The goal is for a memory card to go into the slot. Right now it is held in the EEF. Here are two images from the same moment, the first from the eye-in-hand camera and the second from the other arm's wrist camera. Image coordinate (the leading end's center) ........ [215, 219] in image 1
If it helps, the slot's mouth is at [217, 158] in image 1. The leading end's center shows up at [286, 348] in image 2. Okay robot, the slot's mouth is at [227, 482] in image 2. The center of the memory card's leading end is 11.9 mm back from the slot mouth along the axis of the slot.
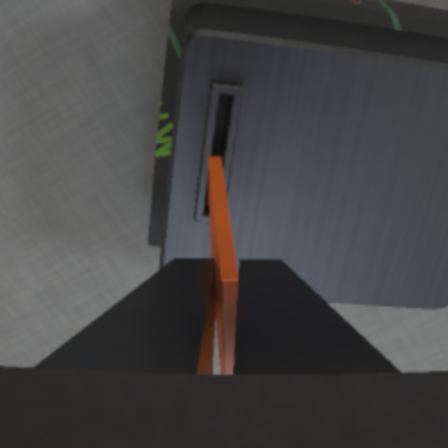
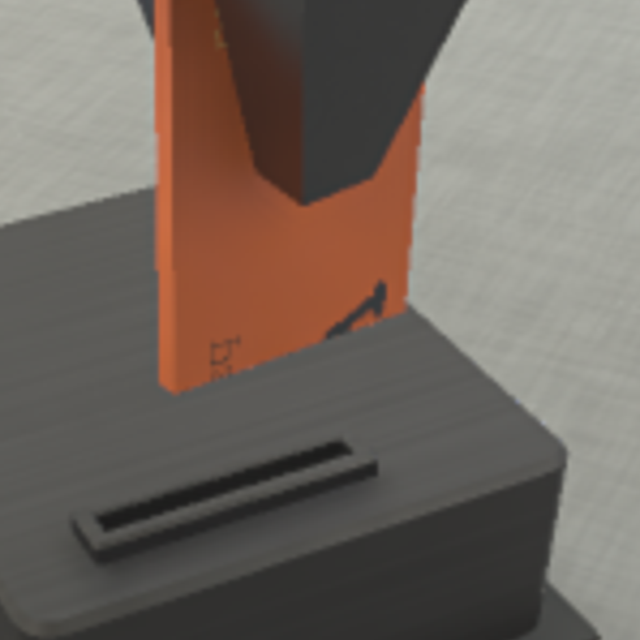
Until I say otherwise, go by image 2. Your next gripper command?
Tilt the memory card's tail end 4° closer to the camera, pivoting on its leading end. Turn it 8° clockwise, as seen from its tail end. Move the memory card 5 mm left and 3 mm closer to the camera. Then guide it straight in.
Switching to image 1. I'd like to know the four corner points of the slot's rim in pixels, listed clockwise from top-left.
[219, 94], [233, 95], [216, 217], [203, 215]
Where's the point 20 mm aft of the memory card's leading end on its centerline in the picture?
[224, 294]
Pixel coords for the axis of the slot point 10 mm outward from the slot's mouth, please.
[217, 184]
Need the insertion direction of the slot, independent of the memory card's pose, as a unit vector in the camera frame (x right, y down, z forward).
[-0.06, -0.46, 0.89]
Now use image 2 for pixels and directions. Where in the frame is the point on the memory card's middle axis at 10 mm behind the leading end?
[290, 237]
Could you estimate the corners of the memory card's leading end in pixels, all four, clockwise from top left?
[159, 385], [389, 303], [405, 312], [174, 396]
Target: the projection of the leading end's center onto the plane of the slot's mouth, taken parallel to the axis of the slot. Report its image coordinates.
[282, 462]
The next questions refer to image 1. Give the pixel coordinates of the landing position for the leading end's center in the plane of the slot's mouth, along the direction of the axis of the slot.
[215, 186]
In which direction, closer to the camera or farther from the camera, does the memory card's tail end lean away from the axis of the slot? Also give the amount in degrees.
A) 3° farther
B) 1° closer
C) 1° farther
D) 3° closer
A
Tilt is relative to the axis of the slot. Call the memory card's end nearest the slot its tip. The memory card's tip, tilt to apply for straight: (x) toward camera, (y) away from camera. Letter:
y
